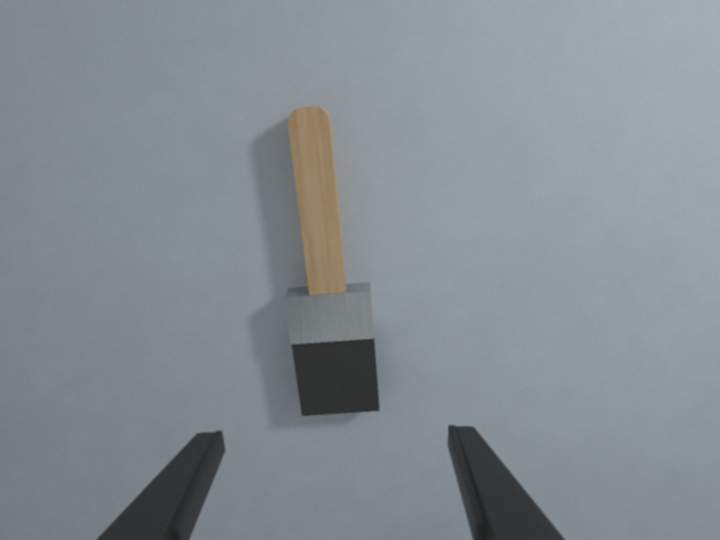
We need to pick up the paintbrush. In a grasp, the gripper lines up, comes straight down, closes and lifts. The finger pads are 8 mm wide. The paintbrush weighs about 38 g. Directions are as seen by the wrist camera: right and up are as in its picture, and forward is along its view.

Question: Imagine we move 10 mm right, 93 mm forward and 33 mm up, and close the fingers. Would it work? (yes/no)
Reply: no

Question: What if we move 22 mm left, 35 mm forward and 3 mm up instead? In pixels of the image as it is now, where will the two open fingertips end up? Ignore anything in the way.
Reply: (194, 397) and (371, 393)

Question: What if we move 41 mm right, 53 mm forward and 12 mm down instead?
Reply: (357, 420) and (517, 416)

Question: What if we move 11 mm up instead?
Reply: (224, 404) and (447, 398)

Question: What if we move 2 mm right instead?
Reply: (230, 440) and (453, 434)
